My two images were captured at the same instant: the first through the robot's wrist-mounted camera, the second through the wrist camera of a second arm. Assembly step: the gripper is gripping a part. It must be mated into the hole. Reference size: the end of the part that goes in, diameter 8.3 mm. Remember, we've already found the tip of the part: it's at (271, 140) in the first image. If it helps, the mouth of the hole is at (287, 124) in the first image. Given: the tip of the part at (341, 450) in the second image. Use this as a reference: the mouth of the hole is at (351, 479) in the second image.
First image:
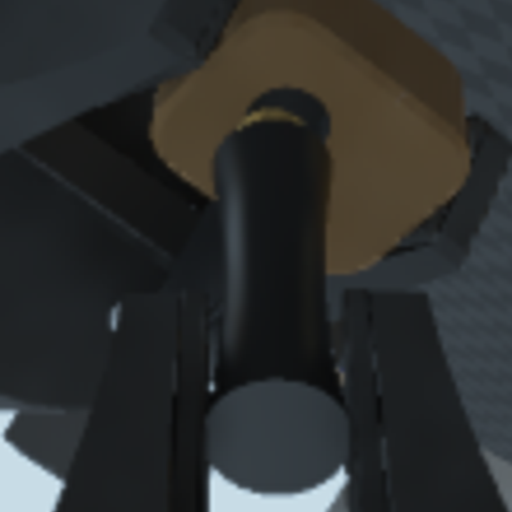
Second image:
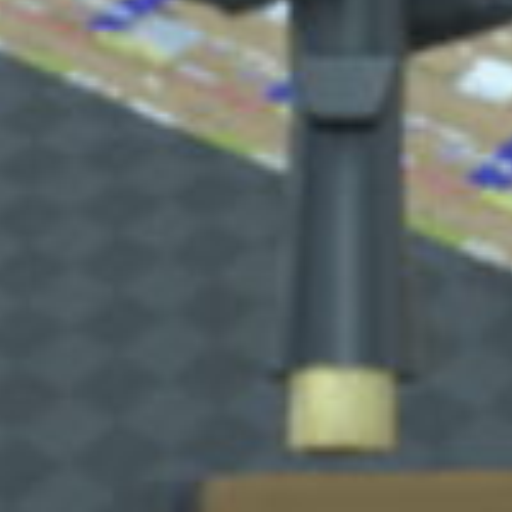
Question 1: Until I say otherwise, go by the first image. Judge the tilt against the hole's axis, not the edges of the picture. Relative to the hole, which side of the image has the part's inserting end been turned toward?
Left
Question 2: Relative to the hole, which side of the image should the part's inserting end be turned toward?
Right
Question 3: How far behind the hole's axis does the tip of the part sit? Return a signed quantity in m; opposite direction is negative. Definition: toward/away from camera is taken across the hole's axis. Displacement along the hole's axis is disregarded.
+0.0008
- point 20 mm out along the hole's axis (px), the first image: (281, 233)
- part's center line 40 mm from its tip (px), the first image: (276, 383)
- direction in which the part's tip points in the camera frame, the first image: [0.04, -0.46, 0.89]
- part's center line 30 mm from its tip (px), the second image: (347, 89)
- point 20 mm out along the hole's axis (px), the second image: (349, 234)
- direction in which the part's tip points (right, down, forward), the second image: [-0.02, 0.97, -0.23]
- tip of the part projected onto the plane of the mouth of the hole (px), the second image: (341, 478)
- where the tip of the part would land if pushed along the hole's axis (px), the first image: (272, 129)
